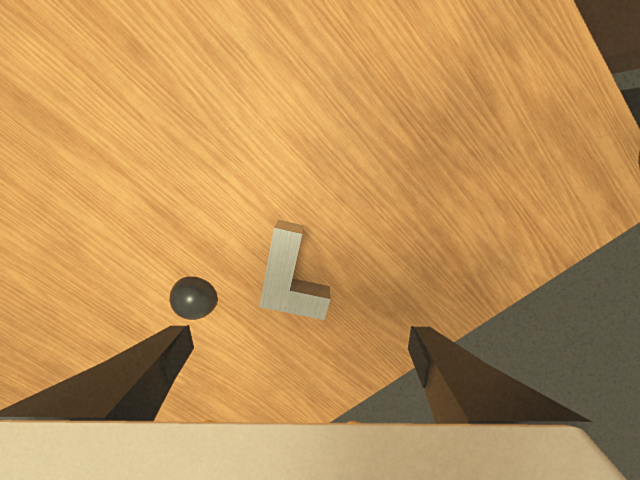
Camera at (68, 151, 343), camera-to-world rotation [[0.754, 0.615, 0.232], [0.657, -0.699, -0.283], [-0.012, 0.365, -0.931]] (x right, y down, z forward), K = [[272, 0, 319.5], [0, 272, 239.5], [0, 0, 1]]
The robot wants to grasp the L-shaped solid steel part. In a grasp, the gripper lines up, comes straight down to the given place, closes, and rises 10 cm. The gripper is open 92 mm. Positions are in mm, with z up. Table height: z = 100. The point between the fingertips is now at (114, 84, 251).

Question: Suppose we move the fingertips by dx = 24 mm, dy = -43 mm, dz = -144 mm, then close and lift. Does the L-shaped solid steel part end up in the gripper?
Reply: Yes.

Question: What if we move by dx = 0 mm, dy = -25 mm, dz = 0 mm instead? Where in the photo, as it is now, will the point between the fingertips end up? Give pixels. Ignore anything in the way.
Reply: (264, 370)

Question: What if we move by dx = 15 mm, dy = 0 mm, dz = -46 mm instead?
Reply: (325, 295)

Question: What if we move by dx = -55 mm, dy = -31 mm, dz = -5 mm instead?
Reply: (155, 304)

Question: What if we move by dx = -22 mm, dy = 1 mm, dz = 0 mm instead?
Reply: (259, 305)
